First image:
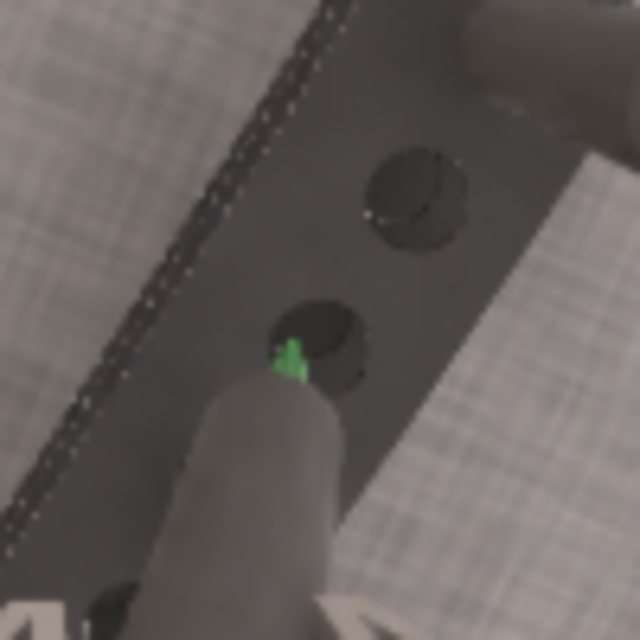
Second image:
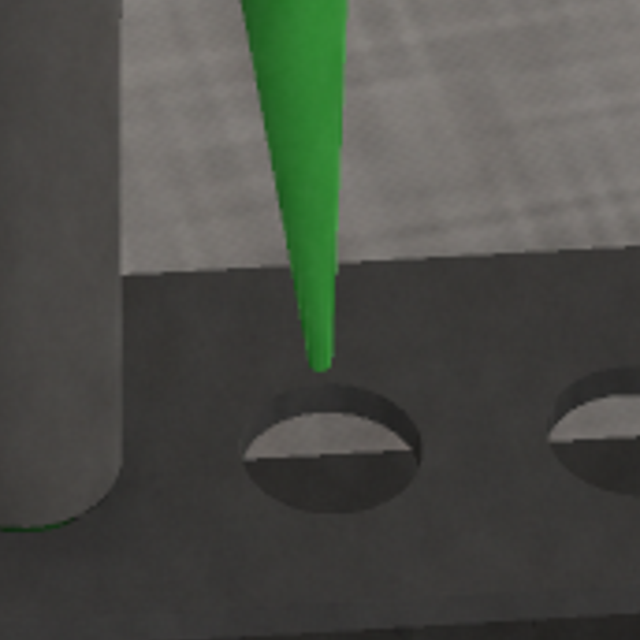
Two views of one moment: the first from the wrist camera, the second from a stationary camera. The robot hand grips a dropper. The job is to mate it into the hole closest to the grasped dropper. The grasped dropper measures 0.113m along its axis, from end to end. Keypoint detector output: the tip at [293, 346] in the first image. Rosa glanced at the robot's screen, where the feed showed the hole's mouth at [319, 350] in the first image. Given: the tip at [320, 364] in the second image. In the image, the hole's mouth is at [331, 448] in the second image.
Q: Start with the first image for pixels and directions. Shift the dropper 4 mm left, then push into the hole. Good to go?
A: Not yet. That move goes the wrong way. Swing the dropper's back end 7° right, pivoting on its tip. Shift the dropper 4 mm right. Then guide it straight in.
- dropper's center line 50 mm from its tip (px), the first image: [262, 478]
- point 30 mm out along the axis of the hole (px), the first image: [344, 419]
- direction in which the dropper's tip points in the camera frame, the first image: [0.19, -0.27, 0.94]
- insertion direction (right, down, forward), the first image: [0.07, -0.27, 0.96]
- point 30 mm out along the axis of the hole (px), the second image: [343, 143]
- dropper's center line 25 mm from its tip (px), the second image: [300, 85]
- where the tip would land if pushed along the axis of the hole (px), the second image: [318, 408]
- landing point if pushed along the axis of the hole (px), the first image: [290, 337]
